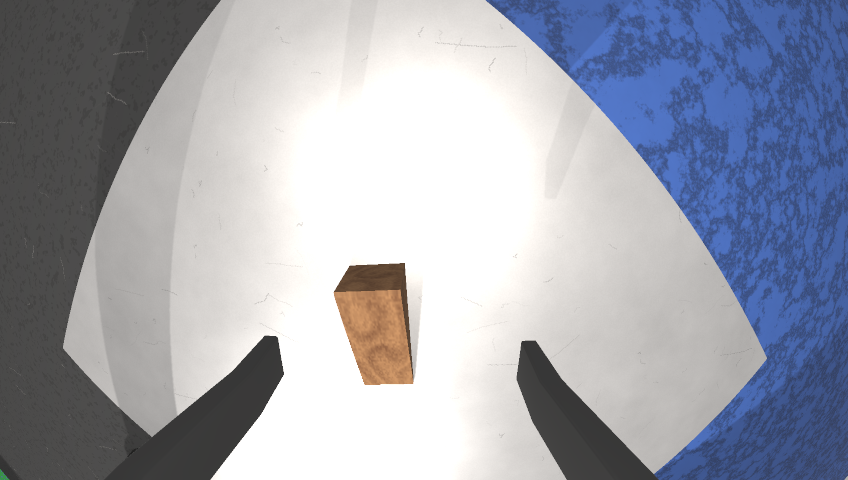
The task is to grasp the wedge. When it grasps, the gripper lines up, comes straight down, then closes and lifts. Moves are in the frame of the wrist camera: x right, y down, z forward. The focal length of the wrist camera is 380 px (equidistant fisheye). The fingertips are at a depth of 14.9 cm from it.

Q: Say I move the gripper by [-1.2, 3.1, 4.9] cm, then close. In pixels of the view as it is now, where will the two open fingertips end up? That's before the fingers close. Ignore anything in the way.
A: [296, 382] and [473, 387]

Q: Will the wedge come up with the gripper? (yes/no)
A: no
